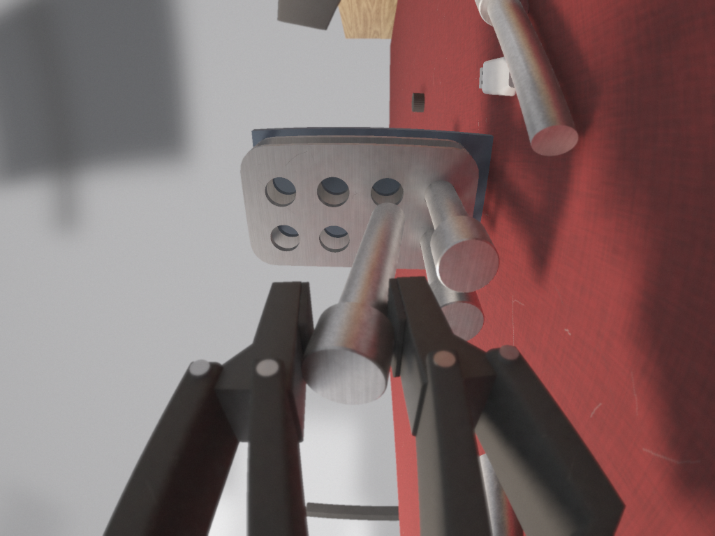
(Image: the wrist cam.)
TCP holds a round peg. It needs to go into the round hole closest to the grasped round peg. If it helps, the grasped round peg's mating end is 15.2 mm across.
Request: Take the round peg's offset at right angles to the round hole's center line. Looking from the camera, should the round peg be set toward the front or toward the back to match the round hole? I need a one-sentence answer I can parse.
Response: It should be set toward the front.
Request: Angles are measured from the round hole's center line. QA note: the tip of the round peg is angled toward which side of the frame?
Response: Right
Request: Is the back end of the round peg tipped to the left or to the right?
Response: left
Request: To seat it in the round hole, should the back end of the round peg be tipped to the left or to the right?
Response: right
